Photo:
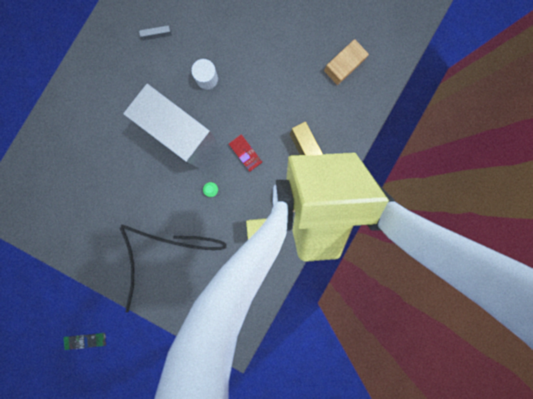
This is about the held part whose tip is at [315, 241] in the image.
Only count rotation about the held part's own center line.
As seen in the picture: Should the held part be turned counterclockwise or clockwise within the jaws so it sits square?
Clockwise
